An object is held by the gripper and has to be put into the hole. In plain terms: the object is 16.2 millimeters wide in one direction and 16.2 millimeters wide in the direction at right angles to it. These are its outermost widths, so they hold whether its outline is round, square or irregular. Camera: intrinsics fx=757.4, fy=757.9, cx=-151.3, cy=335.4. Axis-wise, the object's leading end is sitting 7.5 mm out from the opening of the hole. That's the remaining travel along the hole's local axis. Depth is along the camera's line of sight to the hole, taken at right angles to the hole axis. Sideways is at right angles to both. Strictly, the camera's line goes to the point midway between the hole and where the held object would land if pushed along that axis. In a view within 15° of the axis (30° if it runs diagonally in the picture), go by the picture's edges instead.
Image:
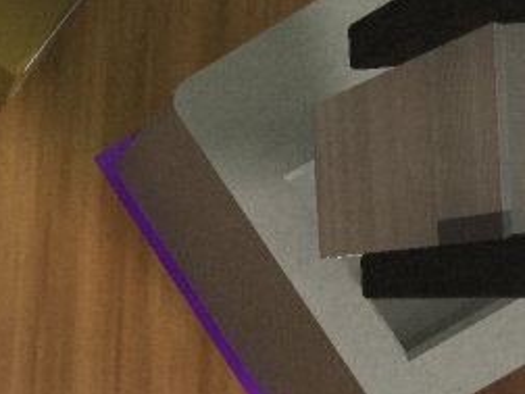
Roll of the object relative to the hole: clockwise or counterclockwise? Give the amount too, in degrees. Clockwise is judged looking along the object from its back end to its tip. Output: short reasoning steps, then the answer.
Across its tip, its midline runs from [387, 99] to [395, 252]
Matched to the hole, that would run from [352, 111] to [429, 241]
So it's rolled about 26° clockwise
=> clockwise, 26 deg

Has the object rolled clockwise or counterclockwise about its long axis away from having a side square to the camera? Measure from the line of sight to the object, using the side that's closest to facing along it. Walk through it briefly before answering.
Across its tip, its midline runs from [387, 99] to [395, 252]
Square to the camera, that would run from [374, 102] to [408, 250]
So it's rolled about 9° clockwise
=> clockwise

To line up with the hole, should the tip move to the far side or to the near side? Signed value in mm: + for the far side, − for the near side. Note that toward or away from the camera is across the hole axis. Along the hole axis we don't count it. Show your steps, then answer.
Tip at [391, 176], hole at [442, 211]
Gap along the axis ≈ 7.5 mm
Pushed straight in, it lands at [351, 194]
Its miss has a component of 74.8 px to the near side
Scale that way ≈ 9.09 px/mm
Offset = 74.8 / 9.09 = 8.2 mm
=> +8.2

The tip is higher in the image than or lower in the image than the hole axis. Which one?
higher

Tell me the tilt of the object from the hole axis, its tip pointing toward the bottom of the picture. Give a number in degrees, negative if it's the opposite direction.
-7

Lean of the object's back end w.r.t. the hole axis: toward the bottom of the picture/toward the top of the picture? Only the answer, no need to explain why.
down

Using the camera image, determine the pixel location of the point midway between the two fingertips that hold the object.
[472, 153]

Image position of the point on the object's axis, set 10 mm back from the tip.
[463, 158]

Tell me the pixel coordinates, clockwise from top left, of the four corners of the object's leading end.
[309, 106], [466, 92], [473, 246], [317, 258]

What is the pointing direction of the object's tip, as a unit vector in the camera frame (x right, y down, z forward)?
[0.04, -0.04, 1.00]
